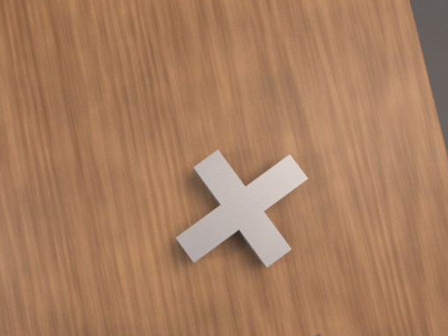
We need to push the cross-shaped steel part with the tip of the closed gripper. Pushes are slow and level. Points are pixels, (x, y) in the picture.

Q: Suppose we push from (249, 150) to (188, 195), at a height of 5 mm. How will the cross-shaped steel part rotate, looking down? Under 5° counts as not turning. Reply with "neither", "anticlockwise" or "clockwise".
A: anticlockwise
